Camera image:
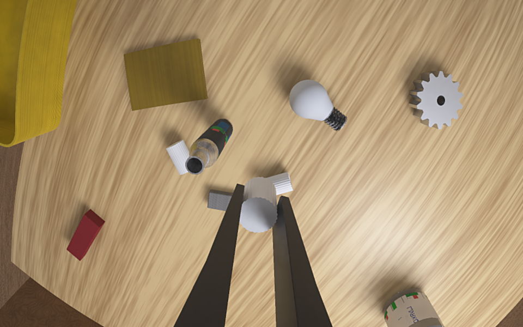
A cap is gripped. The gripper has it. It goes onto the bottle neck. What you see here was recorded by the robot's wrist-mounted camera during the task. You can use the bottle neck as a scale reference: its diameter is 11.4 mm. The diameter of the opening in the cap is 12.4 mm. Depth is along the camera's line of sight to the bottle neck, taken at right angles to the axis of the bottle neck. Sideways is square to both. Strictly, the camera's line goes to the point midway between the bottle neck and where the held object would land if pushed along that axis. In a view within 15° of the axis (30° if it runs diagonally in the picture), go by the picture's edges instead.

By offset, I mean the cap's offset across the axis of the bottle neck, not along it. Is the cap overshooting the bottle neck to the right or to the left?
right

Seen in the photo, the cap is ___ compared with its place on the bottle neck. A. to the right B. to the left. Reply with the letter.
A

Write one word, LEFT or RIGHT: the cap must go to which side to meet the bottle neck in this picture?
LEFT
